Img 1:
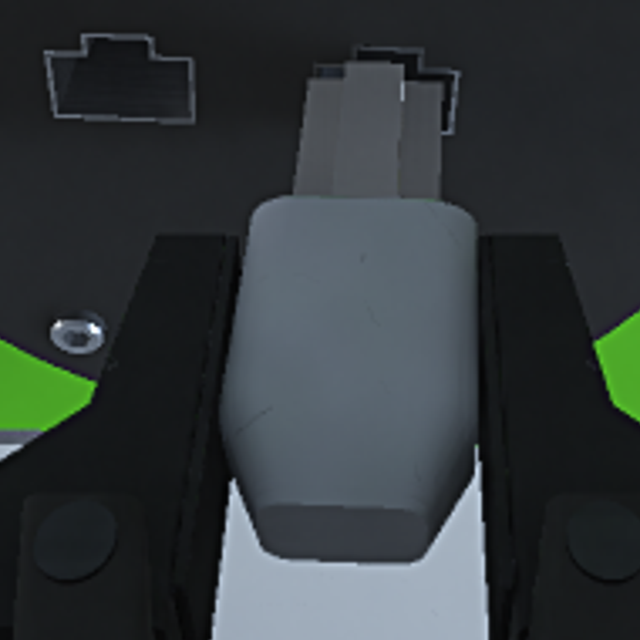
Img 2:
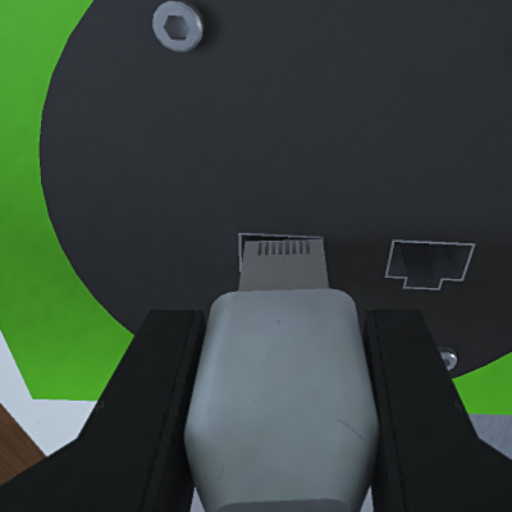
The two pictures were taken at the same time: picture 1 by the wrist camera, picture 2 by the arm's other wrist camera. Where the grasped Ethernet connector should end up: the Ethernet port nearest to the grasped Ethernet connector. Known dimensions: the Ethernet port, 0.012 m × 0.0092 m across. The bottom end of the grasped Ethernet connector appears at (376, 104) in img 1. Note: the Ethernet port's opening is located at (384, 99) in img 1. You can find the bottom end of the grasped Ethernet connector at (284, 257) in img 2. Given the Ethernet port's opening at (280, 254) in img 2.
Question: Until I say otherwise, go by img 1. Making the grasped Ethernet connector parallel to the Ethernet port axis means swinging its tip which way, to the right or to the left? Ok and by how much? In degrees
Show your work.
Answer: Tip at (376, 104)
30 mm back along its center line: (350, 424)
If it were straight, that would be at (367, 403)
The difference has a component of 16.6 px to the left
At about 14.52 px/mm, that's 16.6 / 14.52 = 1.1 mm
Its rear end leans asin(1.1 / 30) = 2° that way, so its tip points to the right
Answer: left, 2°
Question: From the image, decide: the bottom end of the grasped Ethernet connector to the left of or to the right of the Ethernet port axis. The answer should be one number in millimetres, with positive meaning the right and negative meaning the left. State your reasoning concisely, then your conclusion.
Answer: Tip at (376, 104), Ethernet port at (384, 99)
Gap along the axis ≈ 0.7 mm
Pushed straight in, it lands at (376, 99)
Its miss has a component of 7.8 px to the left
Scale that way ≈ 11.21 px/mm
Offset = 7.8 / 11.21 = 0.7 mm
Answer: -0.7
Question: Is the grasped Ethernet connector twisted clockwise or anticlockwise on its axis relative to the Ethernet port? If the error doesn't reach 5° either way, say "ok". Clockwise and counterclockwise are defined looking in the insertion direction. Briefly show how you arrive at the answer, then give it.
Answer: Across its tip, its midline runs from (311, 102) to (441, 106)
Matched to the Ethernet port, that would run from (311, 99) to (441, 108)
So it's rolled about 3° anticlockwise
Answer: ok
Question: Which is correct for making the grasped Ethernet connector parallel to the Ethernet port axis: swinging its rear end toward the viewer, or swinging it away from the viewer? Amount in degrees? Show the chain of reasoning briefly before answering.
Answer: If it were straight, the grasped Ethernet connector would be seen about 42° from end-on
It's seen about 48° from end-on
Its rear end leans 48 - 42 = 6° away from the viewer, so its tip points toward the viewer
Answer: toward, 6°
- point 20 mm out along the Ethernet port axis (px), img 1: (380, 278)
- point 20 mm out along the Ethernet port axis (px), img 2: (271, 364)
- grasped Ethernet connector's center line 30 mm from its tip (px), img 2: (283, 441)
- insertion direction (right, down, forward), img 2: [0.00, -0.55, 0.84]
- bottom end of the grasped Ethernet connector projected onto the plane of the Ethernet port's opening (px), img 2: (284, 254)
